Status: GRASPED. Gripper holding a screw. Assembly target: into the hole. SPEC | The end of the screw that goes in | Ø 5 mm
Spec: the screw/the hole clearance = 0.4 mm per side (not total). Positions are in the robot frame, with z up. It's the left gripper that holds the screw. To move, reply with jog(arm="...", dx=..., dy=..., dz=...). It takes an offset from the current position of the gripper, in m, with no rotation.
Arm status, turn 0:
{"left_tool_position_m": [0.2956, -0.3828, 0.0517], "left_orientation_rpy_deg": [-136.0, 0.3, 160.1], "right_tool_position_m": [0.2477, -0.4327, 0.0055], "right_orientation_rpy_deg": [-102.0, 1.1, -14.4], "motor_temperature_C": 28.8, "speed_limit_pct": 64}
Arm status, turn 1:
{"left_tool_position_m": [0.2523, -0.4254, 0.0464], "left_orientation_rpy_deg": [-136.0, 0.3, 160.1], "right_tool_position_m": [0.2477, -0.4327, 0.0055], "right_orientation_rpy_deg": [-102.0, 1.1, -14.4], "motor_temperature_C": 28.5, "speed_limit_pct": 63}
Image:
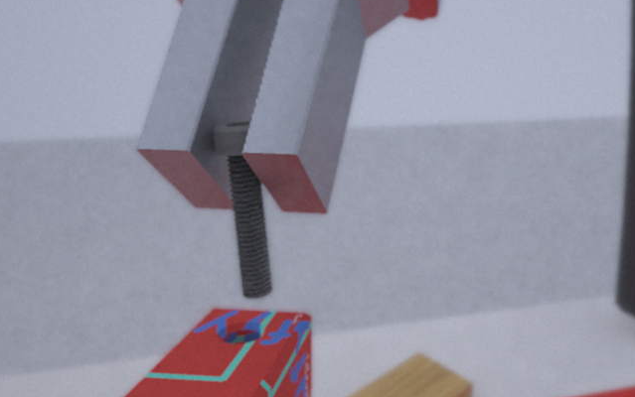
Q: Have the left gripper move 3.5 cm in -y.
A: jog(arm="left", dx=0.0000, dy=-0.0350, dz=0.0000)
